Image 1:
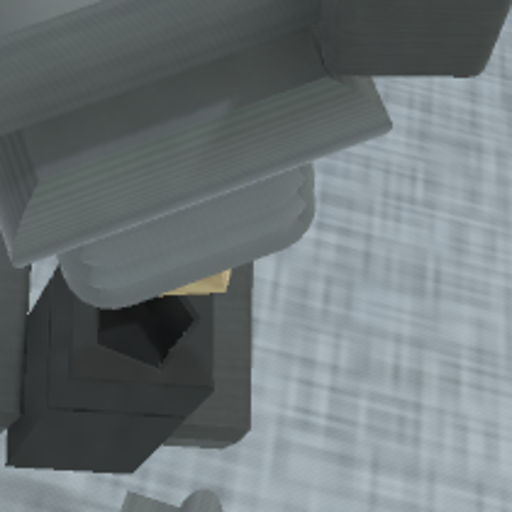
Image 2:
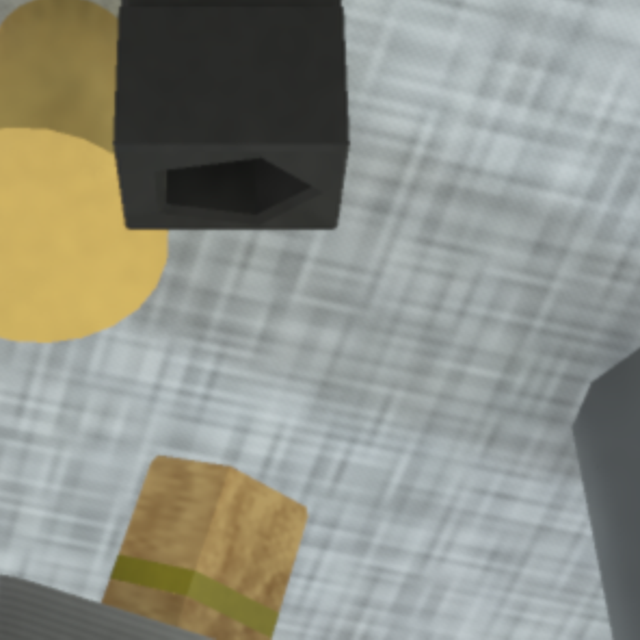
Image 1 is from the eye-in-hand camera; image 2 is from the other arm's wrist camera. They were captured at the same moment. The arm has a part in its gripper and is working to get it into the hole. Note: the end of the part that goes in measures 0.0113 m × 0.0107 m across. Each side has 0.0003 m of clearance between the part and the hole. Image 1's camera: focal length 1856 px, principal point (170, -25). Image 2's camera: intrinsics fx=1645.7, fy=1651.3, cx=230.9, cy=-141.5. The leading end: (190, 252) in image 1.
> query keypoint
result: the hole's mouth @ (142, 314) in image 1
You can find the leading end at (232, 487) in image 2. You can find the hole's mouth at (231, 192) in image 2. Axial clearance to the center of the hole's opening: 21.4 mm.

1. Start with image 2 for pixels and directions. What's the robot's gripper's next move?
Swing the part's tail end 19° right, pivoting on its leading end. Turn it 20° clockwise, as seen from its tail end. Then push it straight in.
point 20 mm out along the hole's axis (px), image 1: (186, 256)
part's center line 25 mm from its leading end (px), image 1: (171, 159)
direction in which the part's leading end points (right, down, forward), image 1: [0.08, 0.48, 0.87]
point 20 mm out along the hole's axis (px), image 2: (231, 465)
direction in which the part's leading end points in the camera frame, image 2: [0.32, -0.79, 0.53]
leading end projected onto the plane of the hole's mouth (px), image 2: (232, 193)
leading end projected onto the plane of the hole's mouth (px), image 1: (143, 314)
